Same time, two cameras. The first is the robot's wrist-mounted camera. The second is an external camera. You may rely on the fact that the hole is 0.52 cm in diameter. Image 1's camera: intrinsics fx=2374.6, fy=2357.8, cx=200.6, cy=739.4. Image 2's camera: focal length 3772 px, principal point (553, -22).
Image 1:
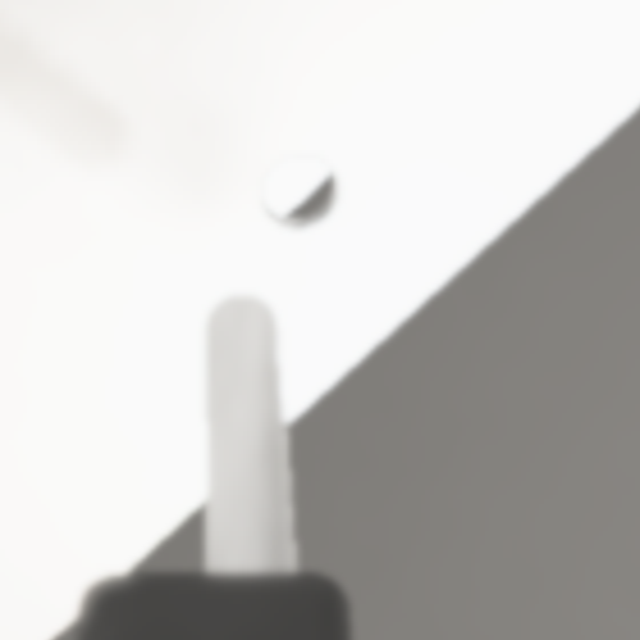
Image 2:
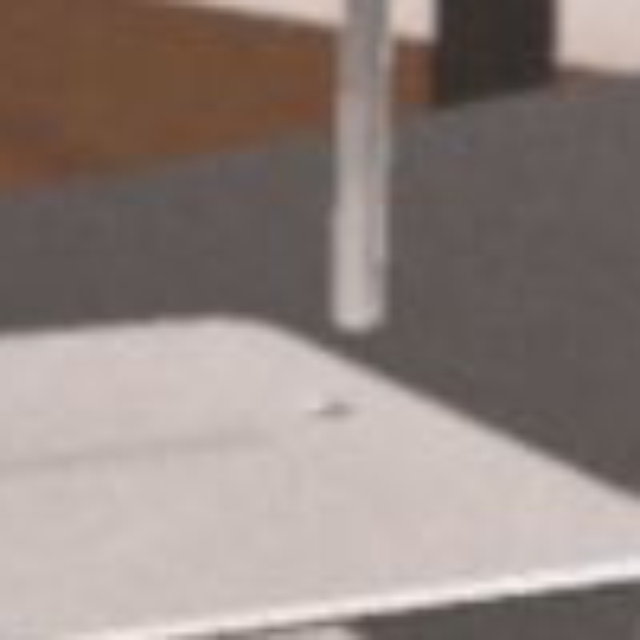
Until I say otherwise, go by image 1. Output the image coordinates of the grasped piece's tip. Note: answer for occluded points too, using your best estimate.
(241, 321)
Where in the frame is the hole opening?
(300, 193)
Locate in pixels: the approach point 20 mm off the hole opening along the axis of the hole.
(339, 319)
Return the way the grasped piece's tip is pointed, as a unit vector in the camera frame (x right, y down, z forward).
[0.00, -0.58, 0.81]
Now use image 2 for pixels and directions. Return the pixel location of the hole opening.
(328, 410)
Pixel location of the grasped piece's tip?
(357, 323)
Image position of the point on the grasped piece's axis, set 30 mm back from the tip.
(365, 51)
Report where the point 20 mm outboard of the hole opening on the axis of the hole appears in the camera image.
(337, 230)
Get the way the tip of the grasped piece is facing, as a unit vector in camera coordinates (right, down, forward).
[-0.04, 0.97, 0.22]
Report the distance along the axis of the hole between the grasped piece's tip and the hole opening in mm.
11 mm
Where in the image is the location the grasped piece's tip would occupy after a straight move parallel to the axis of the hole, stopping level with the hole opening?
(352, 425)
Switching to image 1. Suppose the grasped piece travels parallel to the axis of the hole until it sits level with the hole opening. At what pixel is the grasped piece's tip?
(225, 250)
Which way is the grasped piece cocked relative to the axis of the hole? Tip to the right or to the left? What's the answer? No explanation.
Right
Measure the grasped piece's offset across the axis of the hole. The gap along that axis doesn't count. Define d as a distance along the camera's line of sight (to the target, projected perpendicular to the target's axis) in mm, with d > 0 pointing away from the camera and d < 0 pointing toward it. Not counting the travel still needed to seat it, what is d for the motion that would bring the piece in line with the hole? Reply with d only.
-3
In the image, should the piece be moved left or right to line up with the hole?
Right
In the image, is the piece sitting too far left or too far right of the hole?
Left
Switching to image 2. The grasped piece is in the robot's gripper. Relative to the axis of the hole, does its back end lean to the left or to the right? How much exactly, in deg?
Left, 1.1°
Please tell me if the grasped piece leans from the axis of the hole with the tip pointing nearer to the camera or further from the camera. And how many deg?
Further, 4.8°
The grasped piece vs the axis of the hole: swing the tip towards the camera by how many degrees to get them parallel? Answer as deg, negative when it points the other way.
4.8
